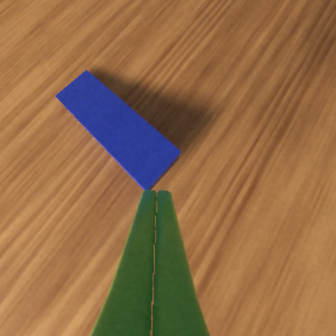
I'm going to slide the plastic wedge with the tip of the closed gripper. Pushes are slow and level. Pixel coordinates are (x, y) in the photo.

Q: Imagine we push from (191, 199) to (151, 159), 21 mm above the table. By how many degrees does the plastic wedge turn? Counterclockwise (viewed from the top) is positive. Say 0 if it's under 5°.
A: 0
